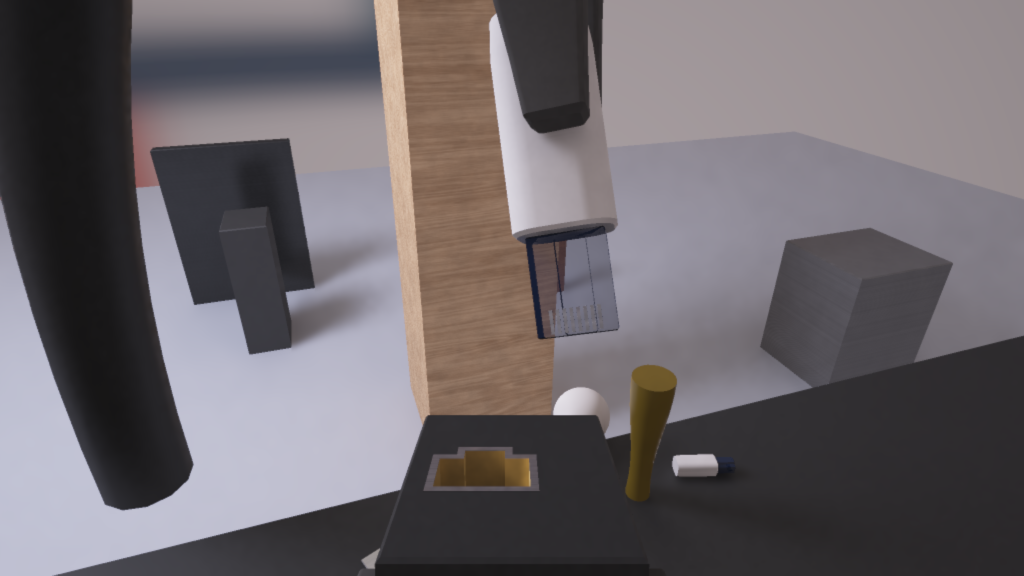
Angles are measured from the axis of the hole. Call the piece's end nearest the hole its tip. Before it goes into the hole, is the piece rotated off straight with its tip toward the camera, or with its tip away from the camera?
It's rotated with its tip toward the camera.

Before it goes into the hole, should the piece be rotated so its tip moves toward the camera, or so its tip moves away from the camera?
It should be rotated so its tip moves away from the camera.

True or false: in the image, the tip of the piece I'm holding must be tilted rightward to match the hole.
False

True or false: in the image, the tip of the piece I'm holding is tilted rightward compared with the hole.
True

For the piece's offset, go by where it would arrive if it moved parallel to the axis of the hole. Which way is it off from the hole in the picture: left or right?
Right

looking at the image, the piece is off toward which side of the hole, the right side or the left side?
the right side

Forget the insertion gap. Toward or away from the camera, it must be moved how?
Toward the camera

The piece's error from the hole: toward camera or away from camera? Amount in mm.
Away from camera, 13.7 mm.
